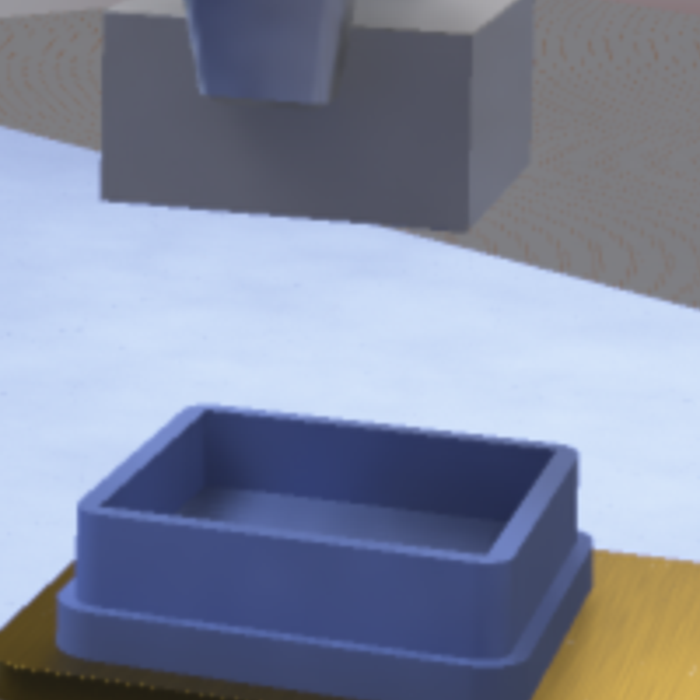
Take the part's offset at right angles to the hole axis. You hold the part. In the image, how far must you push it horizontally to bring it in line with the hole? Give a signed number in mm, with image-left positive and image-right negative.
-2 mm
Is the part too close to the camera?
No.
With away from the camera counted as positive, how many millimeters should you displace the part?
-15 mm
